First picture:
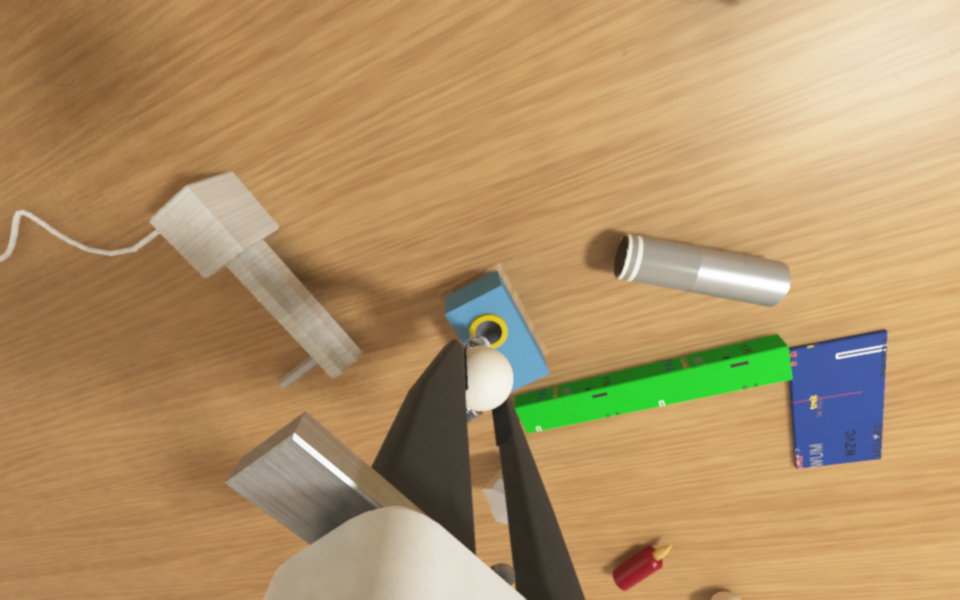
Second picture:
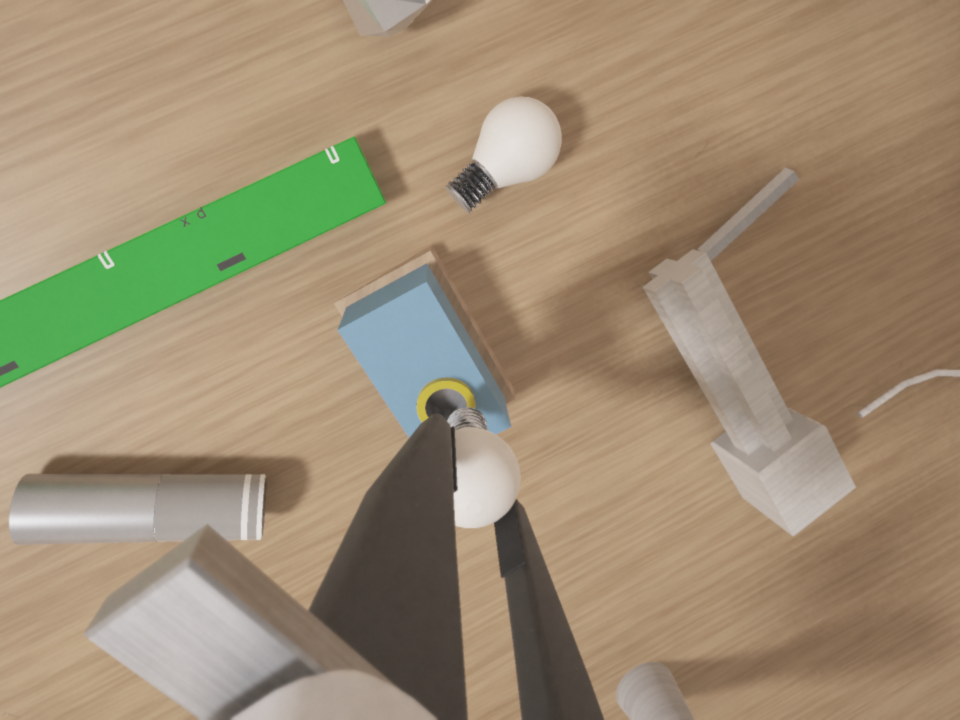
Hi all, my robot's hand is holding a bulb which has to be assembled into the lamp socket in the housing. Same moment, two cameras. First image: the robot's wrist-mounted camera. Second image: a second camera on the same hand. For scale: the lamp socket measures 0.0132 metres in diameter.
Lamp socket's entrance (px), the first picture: [488, 332]
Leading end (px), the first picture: [477, 347]
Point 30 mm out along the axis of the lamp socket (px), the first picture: [493, 365]
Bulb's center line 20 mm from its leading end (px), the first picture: [480, 369]
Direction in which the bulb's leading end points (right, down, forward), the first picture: [-0.05, -0.35, 0.94]
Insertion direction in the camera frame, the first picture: [-0.05, -0.39, 0.92]
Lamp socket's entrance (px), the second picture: [446, 407]
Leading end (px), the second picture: [466, 423]
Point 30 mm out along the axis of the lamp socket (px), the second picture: [448, 458]
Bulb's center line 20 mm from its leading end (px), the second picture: [469, 462]
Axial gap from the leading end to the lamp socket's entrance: 12.4 mm
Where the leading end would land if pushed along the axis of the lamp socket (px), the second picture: [464, 404]
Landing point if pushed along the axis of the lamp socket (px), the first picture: [476, 334]
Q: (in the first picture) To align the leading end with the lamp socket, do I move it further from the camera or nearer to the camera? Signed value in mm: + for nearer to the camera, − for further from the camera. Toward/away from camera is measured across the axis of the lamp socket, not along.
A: 0.2
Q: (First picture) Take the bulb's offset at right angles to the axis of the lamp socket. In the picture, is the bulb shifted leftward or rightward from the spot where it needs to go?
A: It's shifted leftward.
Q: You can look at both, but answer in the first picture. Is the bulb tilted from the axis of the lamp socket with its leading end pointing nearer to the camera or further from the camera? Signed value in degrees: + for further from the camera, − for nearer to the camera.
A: 2.3
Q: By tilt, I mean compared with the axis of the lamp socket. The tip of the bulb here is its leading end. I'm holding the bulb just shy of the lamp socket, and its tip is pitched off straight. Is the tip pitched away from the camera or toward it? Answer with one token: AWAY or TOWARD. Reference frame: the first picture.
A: AWAY
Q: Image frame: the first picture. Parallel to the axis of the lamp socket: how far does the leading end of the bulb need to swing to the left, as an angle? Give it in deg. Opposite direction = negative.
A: -0.6
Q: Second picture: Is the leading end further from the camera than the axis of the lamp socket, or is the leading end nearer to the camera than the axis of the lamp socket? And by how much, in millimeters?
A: 0.4 mm nearer
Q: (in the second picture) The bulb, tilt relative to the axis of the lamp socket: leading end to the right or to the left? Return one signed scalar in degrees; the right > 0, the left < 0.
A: 0.5
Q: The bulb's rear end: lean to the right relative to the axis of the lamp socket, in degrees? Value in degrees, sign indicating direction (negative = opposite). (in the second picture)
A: -0.5
